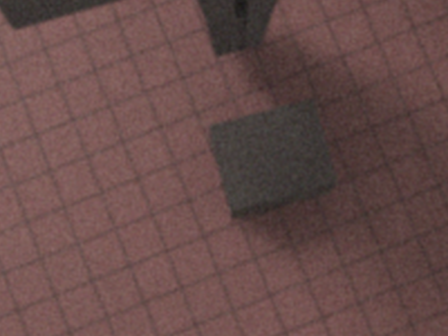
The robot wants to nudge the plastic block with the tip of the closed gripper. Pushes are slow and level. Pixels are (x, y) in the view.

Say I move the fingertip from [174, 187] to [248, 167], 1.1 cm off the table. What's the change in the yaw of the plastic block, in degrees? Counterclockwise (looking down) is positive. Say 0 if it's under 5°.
0
